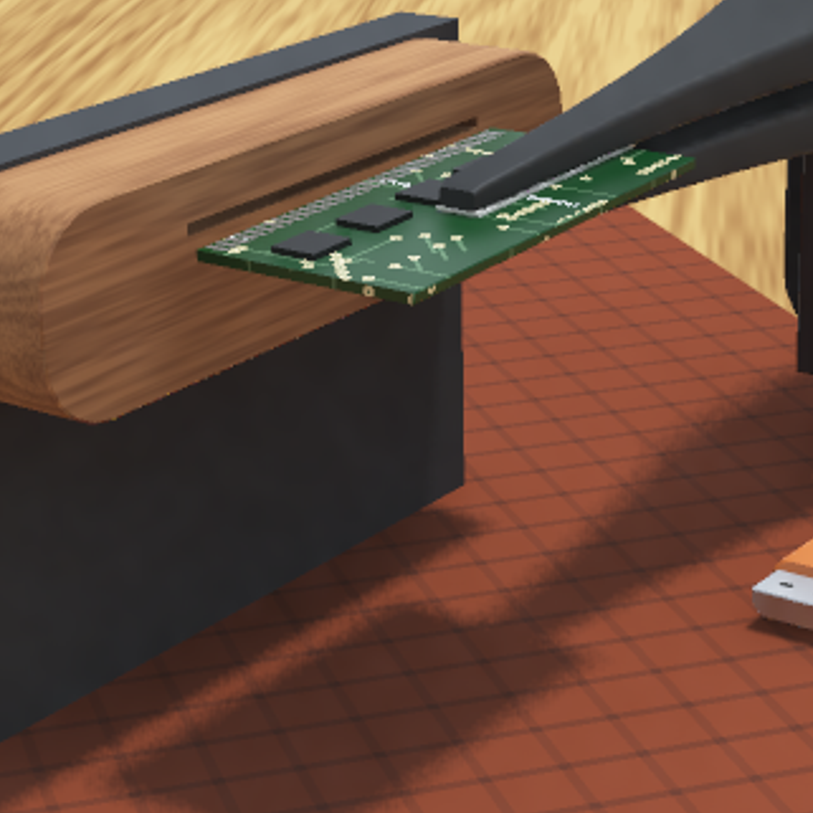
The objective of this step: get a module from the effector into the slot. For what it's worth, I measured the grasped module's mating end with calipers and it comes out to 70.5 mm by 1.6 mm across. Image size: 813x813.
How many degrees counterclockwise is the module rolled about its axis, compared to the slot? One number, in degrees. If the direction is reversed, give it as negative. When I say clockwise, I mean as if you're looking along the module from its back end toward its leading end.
1
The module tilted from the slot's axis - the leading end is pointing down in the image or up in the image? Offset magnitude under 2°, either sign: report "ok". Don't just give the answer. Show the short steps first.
Leading end at (353, 189)
30 mm back along its center line: (527, 219)
If it were straight, that would be at (527, 219)
The difference has a component of 0.6 px down in the image
At about 7.34 px/mm, that's 0.6 / 7.34 = 0.1 mm
Its back end leans asin(0.1 / 30) = 0° that way
Answer: ok
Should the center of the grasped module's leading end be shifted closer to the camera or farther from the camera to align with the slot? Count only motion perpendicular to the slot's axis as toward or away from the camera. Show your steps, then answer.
Leading end at (353, 189), slot at (342, 172)
Gap along the axis ≈ 7.0 mm
Pushed straight in, it lands at (315, 183)
Its miss has a component of 25.2 px closer to the camera
Scale that way ≈ 4.05 px/mm
Offset = 25.2 / 4.05 = 6.2 mm
Answer: farther
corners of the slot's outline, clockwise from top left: (192, 222), (473, 117), (474, 129), (192, 235)
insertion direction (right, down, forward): [-0.79, -0.21, 0.58]
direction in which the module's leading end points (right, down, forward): [-0.79, -0.22, 0.58]
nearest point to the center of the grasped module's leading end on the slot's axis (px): (380, 178)
